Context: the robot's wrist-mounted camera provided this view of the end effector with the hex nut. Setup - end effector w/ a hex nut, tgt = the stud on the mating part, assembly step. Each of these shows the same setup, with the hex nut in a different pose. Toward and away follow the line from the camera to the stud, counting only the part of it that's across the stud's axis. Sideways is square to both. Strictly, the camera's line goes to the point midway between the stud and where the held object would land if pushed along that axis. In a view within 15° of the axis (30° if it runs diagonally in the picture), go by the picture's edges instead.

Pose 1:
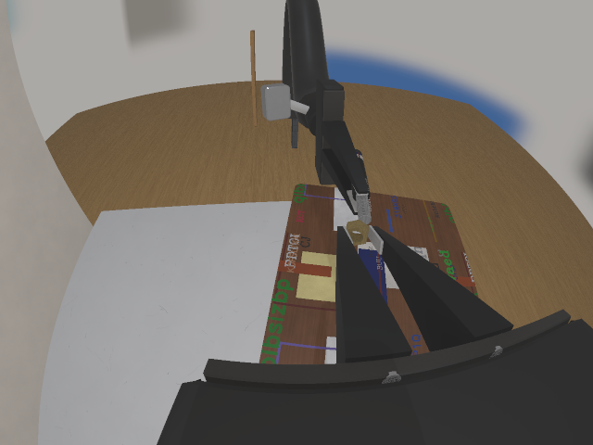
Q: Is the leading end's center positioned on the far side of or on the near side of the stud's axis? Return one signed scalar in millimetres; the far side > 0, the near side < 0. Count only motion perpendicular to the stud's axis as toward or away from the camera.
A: 1
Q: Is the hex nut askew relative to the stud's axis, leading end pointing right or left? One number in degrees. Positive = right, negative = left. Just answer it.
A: 12
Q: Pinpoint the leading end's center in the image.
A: [357, 228]
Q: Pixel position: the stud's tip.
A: [364, 220]

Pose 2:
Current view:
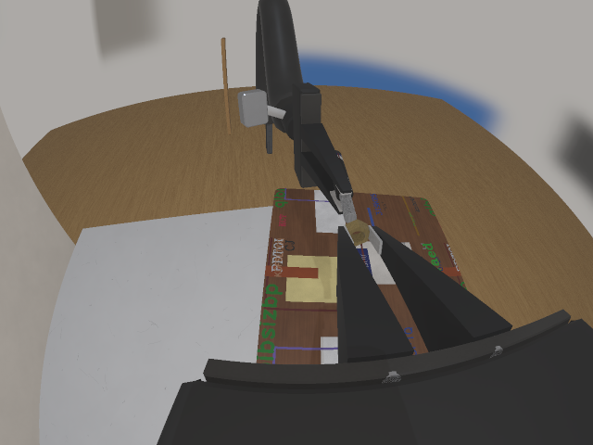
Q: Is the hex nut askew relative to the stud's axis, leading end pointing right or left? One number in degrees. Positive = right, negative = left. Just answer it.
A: -1
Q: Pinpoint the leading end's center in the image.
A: [355, 228]
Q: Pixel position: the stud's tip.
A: [350, 218]

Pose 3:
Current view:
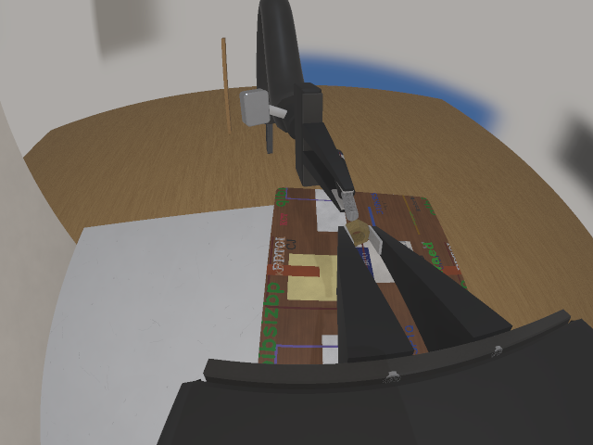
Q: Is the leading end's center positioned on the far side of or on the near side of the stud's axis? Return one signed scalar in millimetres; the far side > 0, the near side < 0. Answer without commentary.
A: 0
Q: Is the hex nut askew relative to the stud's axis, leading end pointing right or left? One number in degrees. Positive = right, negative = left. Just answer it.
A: 0
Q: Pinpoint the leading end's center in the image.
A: [355, 228]
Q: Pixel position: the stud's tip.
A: [352, 216]

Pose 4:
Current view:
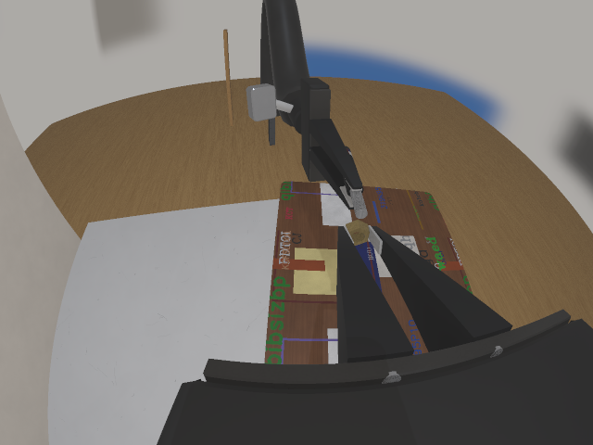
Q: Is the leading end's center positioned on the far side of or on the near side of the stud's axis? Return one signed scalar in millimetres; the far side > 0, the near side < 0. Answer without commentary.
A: -4
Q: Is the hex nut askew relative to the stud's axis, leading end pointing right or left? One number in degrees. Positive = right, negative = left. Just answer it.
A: 1
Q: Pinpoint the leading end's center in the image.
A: [355, 228]
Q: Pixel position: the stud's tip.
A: [361, 214]

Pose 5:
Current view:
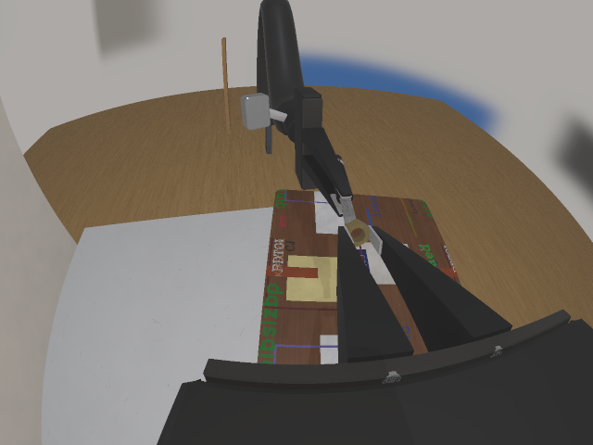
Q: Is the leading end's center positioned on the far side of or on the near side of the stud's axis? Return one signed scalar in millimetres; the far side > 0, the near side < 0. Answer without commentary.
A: -6
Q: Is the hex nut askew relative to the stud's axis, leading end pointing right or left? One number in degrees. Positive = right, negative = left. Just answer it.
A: -6
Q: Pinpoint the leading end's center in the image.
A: [355, 230]
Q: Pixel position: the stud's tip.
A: [350, 221]

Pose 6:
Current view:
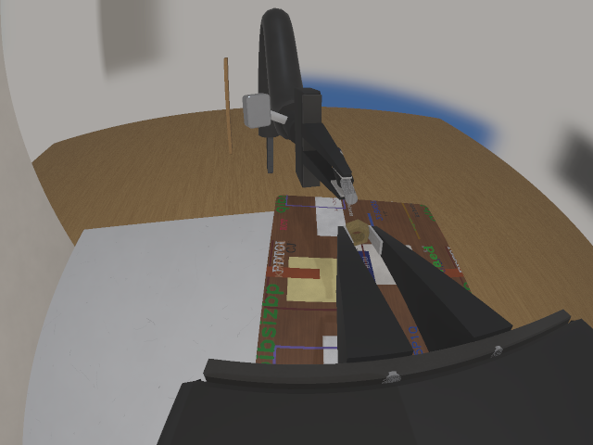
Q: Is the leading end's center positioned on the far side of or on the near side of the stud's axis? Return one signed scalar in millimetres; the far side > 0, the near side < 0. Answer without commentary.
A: 10
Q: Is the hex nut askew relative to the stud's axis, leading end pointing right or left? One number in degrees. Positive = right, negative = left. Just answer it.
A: 7
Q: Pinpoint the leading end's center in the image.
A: [356, 228]
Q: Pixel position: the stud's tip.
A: [351, 199]

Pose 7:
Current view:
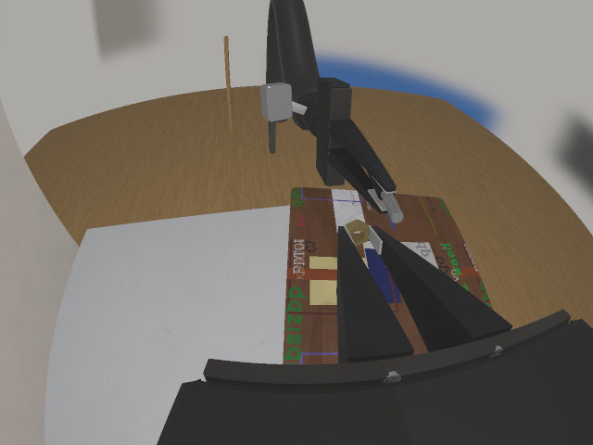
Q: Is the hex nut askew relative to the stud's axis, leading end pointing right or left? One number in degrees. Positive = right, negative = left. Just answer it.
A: 0
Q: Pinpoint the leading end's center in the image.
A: [355, 228]
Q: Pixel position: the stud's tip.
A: [397, 218]

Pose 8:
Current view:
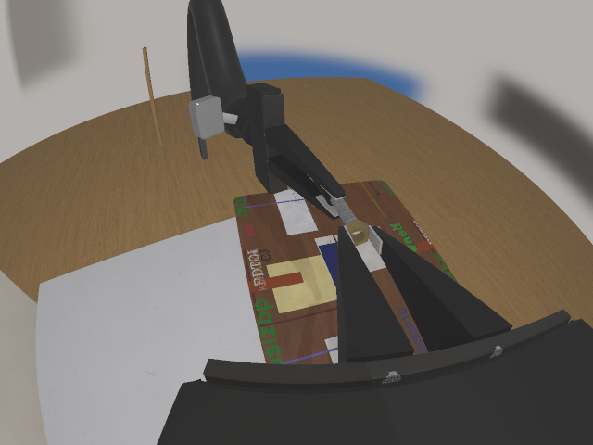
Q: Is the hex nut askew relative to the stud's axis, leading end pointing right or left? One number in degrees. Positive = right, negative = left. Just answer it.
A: 14
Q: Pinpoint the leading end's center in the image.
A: [355, 228]
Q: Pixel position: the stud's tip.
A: [352, 223]
